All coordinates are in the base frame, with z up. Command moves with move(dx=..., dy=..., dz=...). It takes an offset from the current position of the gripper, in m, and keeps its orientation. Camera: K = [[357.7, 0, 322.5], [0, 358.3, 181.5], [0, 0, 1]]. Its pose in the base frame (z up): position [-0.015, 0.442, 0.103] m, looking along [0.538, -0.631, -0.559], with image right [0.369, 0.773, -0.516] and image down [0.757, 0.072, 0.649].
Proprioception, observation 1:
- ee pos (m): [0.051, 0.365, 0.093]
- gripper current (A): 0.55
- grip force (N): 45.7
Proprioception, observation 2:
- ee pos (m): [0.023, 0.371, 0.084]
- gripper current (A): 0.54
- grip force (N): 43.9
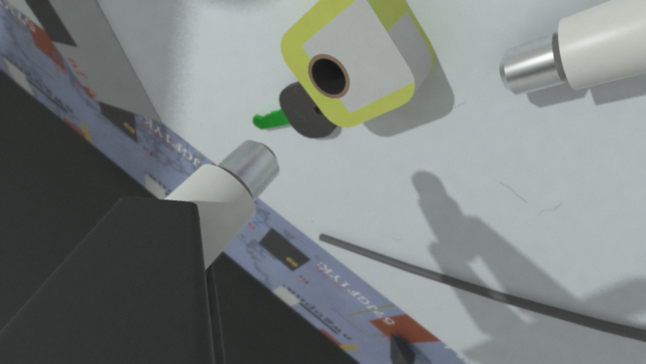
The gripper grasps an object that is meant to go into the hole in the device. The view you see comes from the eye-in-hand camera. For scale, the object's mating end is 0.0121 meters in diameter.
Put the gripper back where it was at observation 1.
move(dx=0.028, dy=-0.006, dz=0.009)
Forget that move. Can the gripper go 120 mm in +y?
move(dx=0.000, dy=0.120, dz=0.000)
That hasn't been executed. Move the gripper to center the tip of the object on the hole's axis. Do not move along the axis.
move(dx=-0.001, dy=-0.004, dz=0.000)
